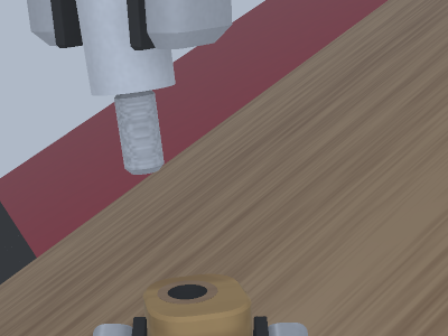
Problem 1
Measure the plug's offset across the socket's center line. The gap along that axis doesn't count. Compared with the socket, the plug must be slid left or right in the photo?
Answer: Right
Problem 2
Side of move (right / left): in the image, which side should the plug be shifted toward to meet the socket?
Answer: Right
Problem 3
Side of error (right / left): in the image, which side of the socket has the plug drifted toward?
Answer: Left
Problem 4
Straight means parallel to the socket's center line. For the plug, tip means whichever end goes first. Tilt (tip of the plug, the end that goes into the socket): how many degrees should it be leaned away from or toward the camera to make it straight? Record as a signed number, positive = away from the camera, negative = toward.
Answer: 3°
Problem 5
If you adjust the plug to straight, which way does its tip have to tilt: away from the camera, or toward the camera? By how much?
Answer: Away from the camera, 3 degrees
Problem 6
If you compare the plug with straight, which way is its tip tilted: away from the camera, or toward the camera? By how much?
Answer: Toward the camera, 3 degrees
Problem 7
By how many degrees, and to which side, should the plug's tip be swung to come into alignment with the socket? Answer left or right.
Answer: 4 degrees, left
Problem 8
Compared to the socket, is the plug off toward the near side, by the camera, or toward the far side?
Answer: Toward the near side, 1.4 mm.
